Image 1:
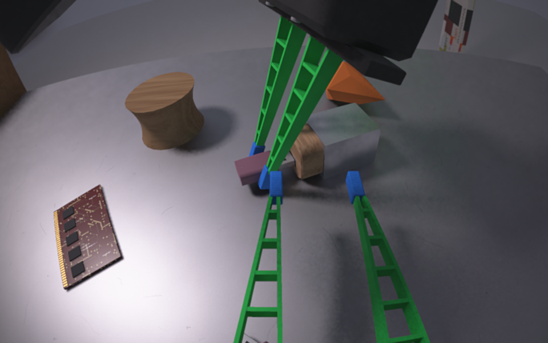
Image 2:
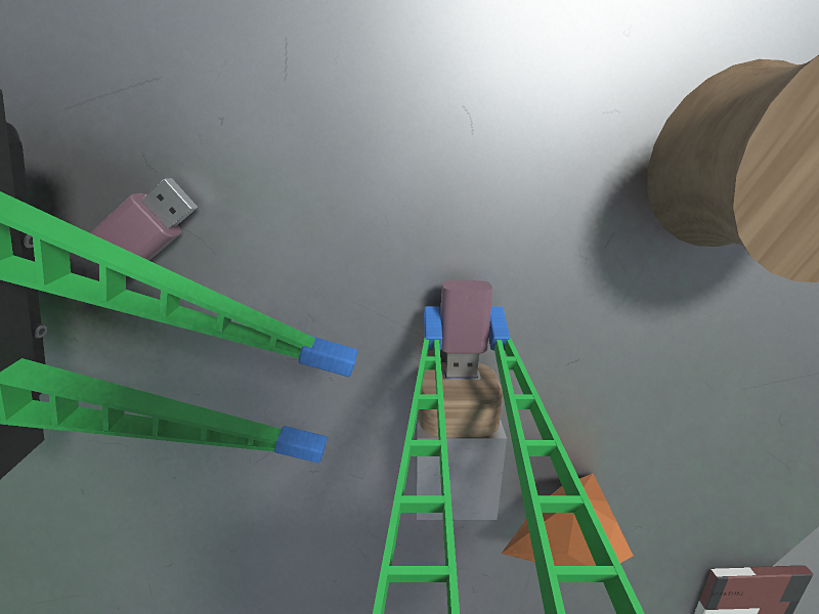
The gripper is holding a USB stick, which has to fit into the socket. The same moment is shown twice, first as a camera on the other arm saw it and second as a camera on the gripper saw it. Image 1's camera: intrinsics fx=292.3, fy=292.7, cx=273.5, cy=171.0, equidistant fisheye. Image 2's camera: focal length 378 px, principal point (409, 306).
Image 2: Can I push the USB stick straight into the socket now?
Yes. It's lined up and straight, so guide it straight in.
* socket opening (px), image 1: (291, 156)
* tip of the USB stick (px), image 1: (291, 156)
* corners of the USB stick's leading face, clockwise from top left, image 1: (288, 148), (294, 160), (295, 165), (288, 153)
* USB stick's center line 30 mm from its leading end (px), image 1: (248, 170)
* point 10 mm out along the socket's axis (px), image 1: (277, 161)
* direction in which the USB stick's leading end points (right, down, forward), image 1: [0.94, -0.30, 0.17]
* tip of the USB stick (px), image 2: (461, 374)
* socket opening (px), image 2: (461, 374)
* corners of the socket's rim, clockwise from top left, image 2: (444, 371), (476, 371), (478, 378), (445, 378)
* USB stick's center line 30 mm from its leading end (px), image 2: (465, 303)
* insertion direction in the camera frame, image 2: [0.00, 0.93, 0.38]
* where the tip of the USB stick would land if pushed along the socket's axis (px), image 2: (461, 374)
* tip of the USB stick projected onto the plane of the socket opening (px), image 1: (291, 156)
